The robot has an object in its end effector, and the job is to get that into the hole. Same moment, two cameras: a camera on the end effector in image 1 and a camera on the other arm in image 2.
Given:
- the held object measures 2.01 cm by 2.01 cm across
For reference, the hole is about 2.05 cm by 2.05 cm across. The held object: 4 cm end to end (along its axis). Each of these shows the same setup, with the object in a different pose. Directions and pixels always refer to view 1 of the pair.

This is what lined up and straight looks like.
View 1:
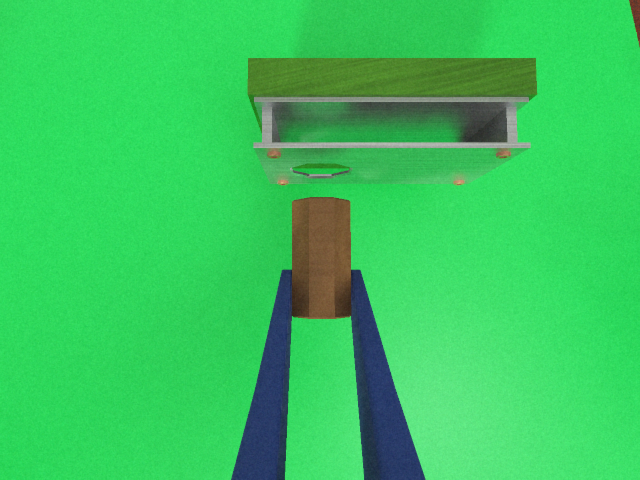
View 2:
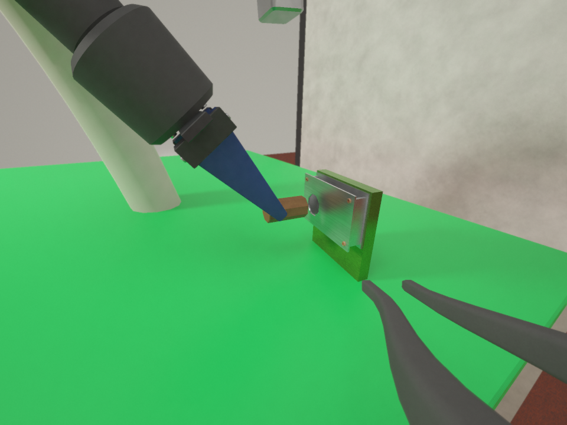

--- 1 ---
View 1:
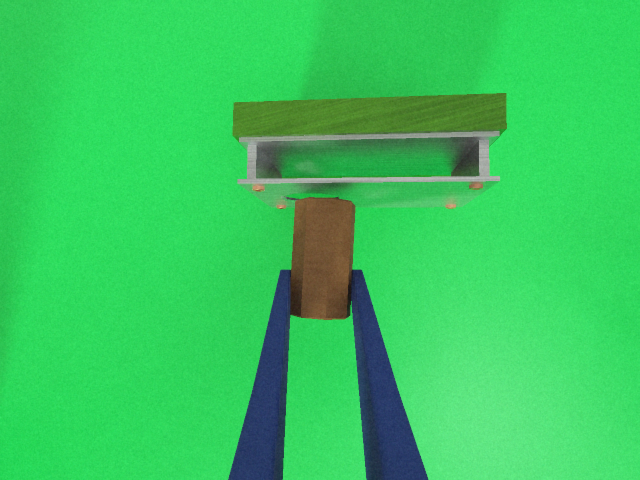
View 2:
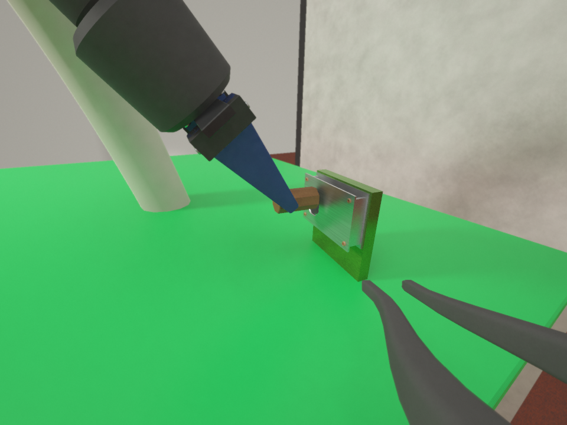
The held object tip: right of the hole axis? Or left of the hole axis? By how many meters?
right, 0.005 m

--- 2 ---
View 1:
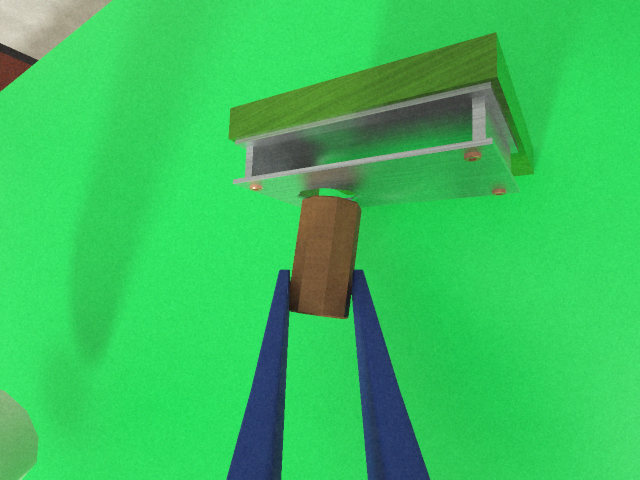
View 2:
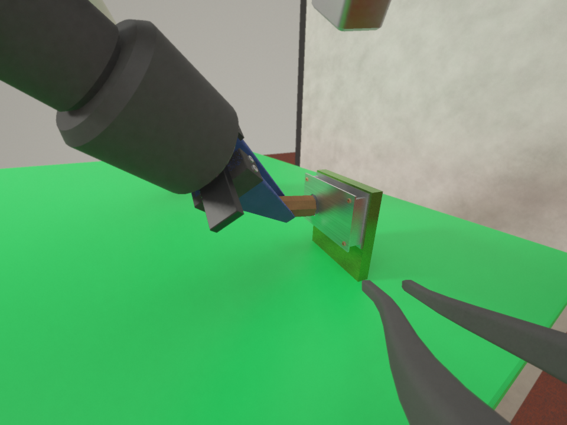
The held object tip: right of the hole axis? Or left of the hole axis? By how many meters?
right, 0.002 m

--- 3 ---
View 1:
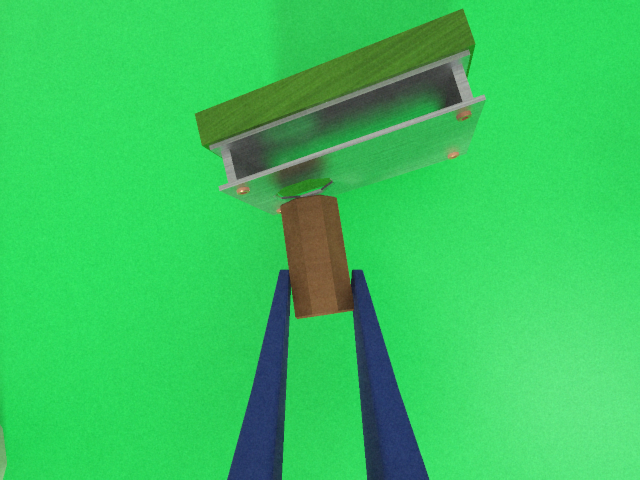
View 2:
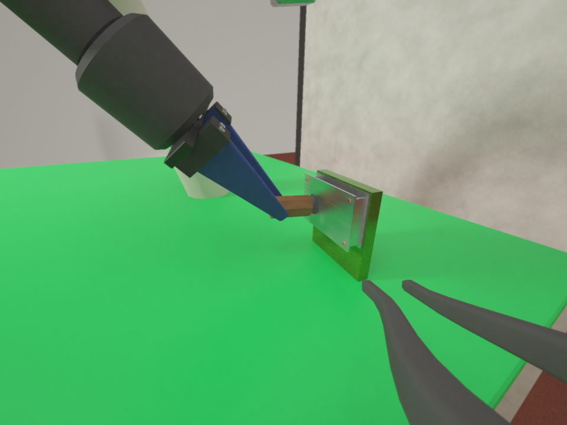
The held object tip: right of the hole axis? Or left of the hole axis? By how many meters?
0.000 m

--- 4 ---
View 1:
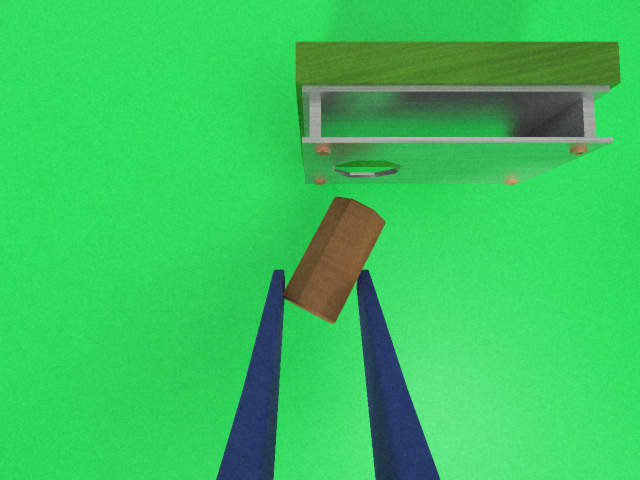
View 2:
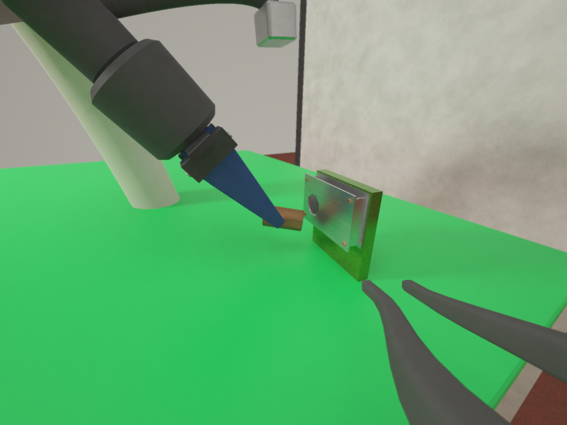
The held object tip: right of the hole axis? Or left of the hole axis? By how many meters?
left, 0.002 m

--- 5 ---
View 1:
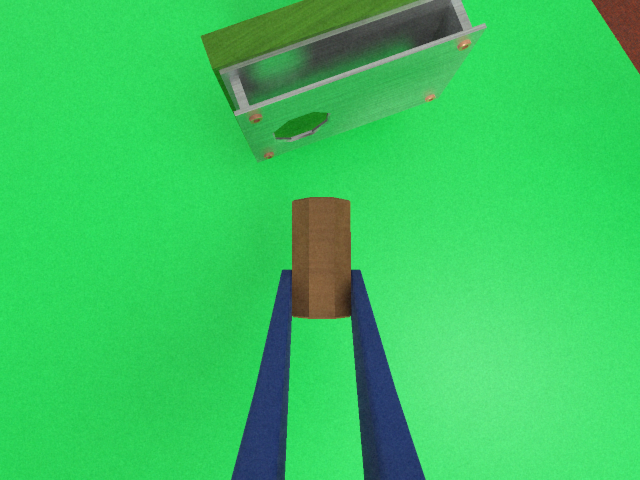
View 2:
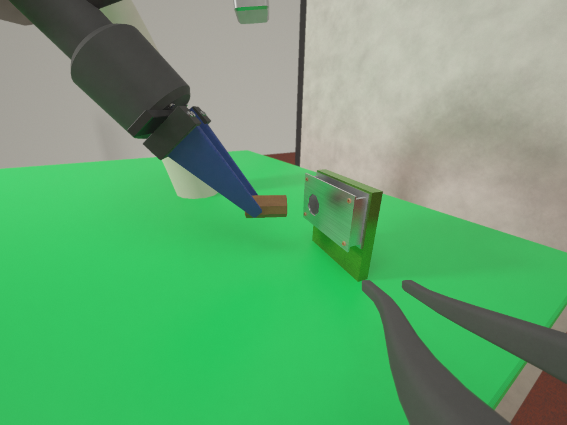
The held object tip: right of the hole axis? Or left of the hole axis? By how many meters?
left, 0.003 m
